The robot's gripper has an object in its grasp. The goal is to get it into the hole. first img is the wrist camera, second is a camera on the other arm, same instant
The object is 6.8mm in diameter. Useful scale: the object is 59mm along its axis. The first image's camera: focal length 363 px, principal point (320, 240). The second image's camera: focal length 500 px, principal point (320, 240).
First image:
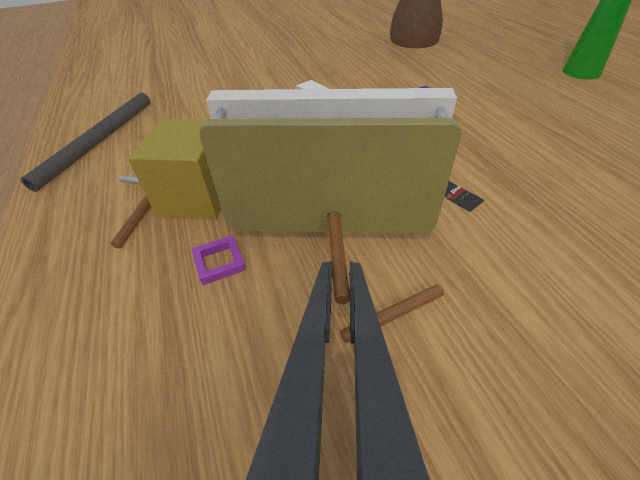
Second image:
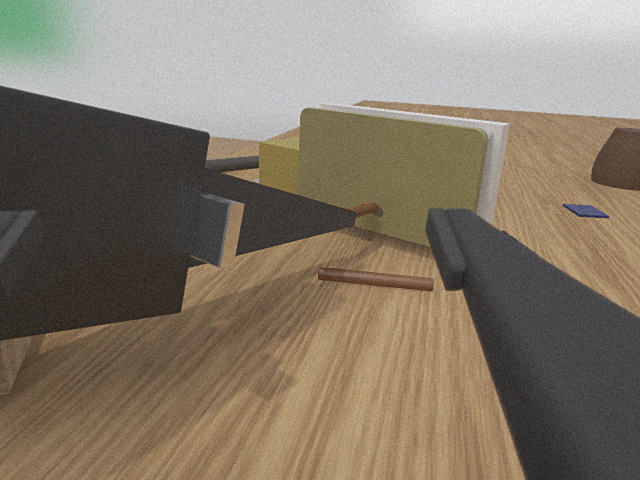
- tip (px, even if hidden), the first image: (333, 216)
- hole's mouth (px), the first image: (333, 216)
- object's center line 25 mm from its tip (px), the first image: (337, 247)
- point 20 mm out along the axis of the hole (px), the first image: (332, 241)
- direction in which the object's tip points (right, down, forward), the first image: [-0.03, -0.66, 0.75]
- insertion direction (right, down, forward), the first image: [0.05, -0.73, 0.69]
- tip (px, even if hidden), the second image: (373, 206)
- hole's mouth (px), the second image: (377, 212)
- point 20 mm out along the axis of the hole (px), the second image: (359, 219)
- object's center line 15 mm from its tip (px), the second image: (362, 209)
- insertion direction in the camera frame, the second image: [0.60, -0.24, 0.76]
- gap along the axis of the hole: 6 mm
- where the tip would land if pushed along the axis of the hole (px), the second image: (378, 205)
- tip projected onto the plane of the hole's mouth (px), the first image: (334, 210)

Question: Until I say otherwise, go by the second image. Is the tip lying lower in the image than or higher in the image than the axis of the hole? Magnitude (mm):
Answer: higher, 4 mm

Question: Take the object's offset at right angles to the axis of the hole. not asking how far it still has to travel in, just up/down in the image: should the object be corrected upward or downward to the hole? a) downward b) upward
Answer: a

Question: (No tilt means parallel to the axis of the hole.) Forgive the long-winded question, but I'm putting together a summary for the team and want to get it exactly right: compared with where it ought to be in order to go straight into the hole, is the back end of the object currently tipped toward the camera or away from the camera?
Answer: Toward

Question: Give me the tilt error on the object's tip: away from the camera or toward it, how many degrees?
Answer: Away from the camera, 7°

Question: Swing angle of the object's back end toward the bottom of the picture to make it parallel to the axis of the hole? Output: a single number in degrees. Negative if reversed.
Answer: 2

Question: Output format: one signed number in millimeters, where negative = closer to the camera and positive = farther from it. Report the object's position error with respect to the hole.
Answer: -2

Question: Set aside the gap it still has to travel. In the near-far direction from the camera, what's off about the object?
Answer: It's too near the camera.

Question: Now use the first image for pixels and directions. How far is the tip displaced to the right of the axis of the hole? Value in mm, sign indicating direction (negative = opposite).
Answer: 0
